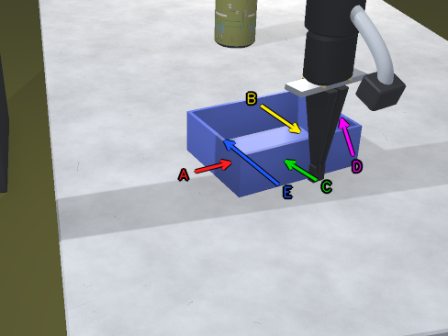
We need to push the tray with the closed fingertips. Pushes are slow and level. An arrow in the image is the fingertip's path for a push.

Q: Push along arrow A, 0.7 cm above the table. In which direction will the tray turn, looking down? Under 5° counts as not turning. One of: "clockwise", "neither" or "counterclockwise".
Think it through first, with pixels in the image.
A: The push goes from (196, 171) to (229, 162).
In the image, it goes mostly right.
The center of mass is at (271, 143). Projected to the push's height, it's at (270, 151).
The push's line passes through the center of mass.
Pushing right, through the center of mass, slides it with almost no turn.
Answer: neither
